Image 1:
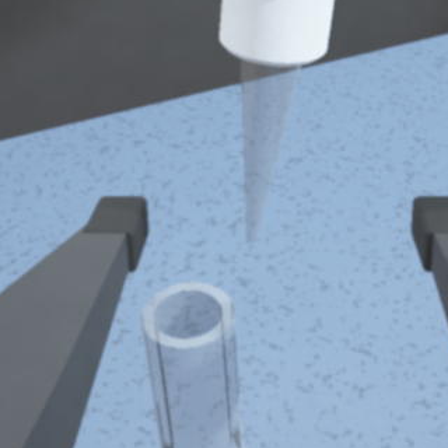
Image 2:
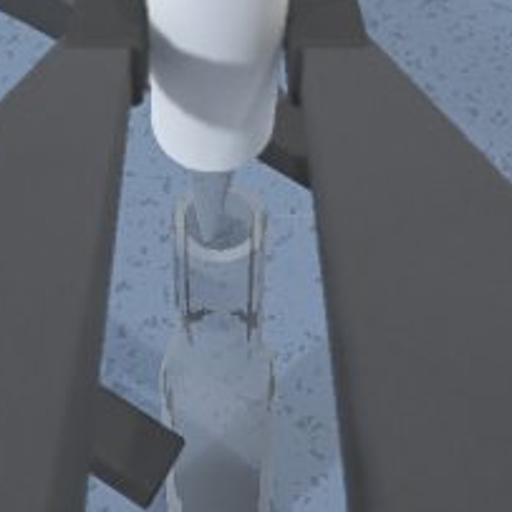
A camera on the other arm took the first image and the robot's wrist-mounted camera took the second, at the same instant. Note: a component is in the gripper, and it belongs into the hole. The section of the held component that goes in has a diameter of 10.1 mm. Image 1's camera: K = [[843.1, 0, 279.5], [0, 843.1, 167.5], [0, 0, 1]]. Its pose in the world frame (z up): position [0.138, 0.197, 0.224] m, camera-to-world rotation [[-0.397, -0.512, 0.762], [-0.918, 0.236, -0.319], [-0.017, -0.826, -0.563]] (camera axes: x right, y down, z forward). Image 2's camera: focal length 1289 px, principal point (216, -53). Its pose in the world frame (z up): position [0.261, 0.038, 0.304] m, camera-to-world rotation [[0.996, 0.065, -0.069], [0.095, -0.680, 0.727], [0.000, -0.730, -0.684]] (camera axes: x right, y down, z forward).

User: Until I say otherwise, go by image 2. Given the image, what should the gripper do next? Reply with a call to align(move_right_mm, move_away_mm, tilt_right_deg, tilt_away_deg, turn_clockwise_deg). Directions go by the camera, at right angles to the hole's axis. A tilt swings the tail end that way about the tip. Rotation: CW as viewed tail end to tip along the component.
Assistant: align(1.9, 12.6, -1, 9, 0)
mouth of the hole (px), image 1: (187, 313)
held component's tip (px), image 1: (251, 239)
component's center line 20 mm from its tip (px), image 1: (262, 140)
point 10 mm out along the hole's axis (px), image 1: (183, 272)
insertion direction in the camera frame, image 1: [0.02, 0.83, 0.56]
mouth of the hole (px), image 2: (219, 219)
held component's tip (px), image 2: (207, 235)
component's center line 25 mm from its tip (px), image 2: (210, 160)
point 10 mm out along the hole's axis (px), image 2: (219, 185)
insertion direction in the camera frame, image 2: [0.00, 0.73, 0.68]
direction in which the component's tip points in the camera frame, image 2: [-0.02, 0.61, 0.79]
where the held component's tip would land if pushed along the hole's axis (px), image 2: (208, 282)
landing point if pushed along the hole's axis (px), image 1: (253, 296)

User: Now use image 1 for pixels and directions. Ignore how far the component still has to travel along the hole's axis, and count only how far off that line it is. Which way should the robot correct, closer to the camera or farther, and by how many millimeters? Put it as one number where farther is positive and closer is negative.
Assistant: -3 mm

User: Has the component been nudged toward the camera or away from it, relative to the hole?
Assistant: Away from it
